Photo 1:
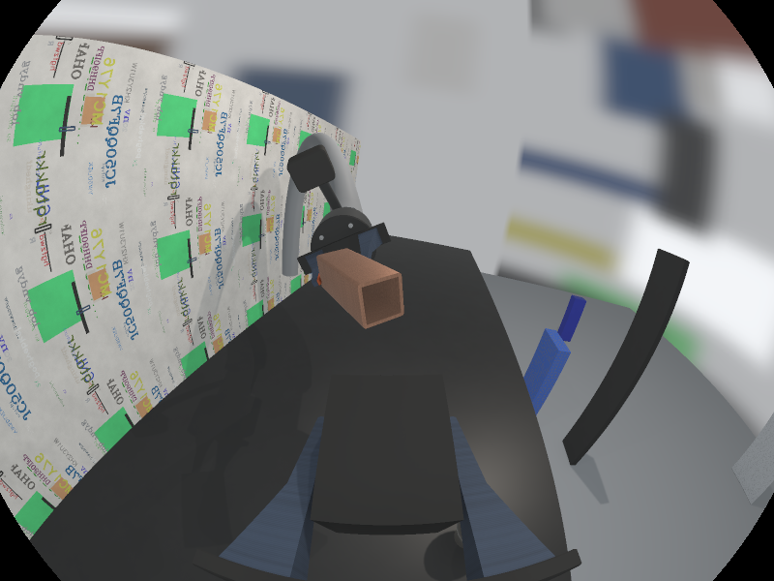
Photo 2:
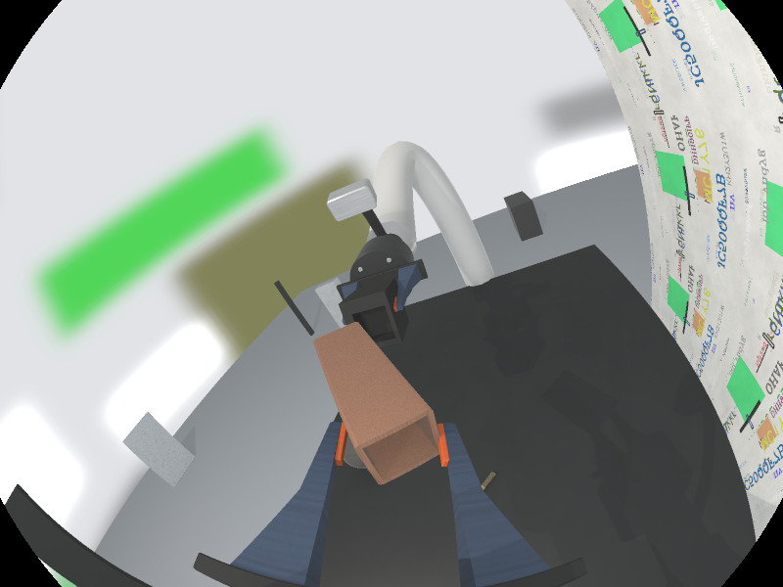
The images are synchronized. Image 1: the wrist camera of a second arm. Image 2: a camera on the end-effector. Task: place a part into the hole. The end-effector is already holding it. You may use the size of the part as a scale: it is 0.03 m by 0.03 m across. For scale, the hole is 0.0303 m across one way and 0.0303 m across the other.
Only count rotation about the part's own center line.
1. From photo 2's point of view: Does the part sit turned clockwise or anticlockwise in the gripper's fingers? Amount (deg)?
Anticlockwise, 17 degrees
